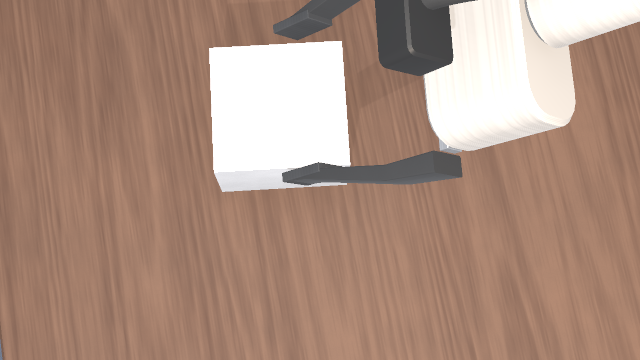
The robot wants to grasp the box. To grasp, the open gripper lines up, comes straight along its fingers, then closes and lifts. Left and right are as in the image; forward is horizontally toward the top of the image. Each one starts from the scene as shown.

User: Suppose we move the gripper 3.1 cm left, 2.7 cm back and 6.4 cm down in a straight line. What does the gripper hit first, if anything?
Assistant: The box

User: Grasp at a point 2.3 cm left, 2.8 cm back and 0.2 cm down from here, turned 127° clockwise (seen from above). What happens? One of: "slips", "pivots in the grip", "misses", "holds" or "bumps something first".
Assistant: slips

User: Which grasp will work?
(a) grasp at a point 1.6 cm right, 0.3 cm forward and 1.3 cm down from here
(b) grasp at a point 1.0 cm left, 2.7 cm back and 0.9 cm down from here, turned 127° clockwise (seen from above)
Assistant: (a)

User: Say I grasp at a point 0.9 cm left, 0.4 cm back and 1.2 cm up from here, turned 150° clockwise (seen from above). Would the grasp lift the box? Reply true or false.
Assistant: false

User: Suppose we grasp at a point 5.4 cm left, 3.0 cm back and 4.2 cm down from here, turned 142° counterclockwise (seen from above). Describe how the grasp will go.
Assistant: A finger hits the box on the way in.

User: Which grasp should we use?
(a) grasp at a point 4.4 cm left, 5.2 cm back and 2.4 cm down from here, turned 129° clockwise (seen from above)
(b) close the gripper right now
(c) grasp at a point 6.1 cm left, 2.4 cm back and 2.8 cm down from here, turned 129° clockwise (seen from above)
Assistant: (b)

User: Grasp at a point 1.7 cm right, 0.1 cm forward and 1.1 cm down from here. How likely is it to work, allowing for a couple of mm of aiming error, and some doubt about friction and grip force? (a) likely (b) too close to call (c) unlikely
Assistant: a

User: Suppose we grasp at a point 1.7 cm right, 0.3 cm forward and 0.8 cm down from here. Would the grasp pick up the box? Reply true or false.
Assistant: true
